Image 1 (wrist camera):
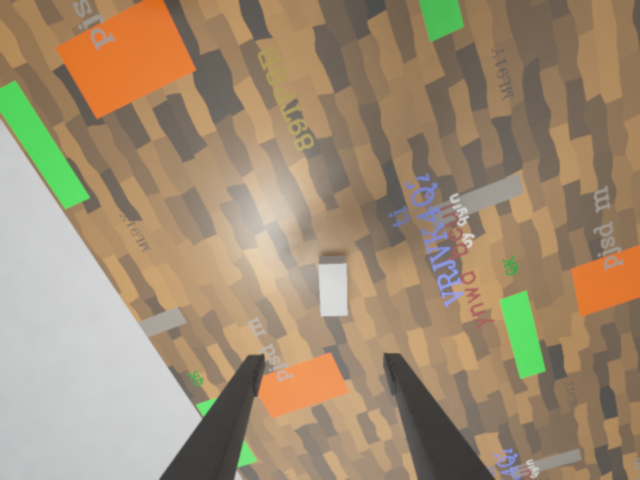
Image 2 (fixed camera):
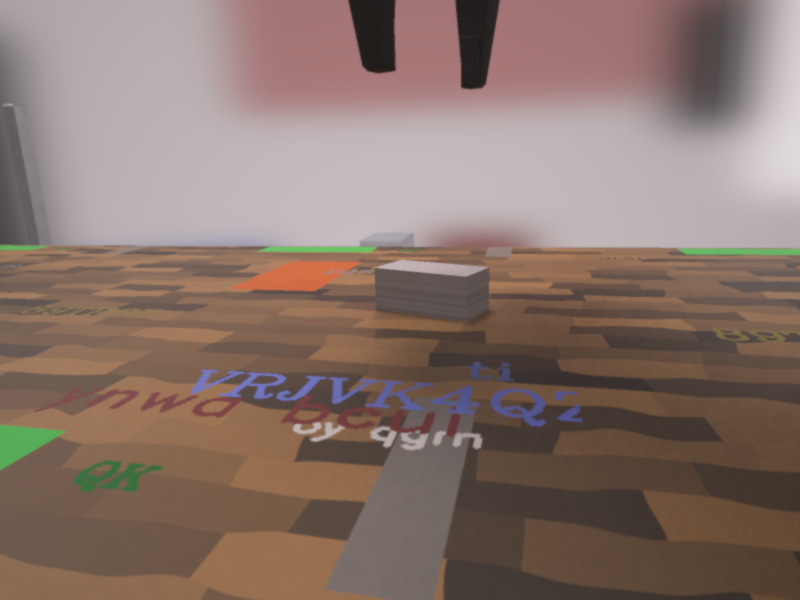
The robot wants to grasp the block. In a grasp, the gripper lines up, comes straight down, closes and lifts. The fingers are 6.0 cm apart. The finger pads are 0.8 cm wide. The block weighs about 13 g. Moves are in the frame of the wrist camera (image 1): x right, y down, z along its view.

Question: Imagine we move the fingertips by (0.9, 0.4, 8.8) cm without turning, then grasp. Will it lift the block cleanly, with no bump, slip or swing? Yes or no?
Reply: No

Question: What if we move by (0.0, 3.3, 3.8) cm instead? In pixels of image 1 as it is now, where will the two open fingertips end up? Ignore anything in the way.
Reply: (276, 387) and (370, 386)

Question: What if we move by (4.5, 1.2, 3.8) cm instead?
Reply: (346, 354) and (440, 353)

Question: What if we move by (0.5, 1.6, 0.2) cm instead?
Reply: (276, 387) and (392, 386)

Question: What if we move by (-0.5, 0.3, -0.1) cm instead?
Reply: (254, 365) and (372, 364)

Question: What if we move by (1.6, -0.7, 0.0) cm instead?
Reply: (296, 345) and (413, 344)

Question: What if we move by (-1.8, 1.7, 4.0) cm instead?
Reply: (249, 361) and (342, 360)
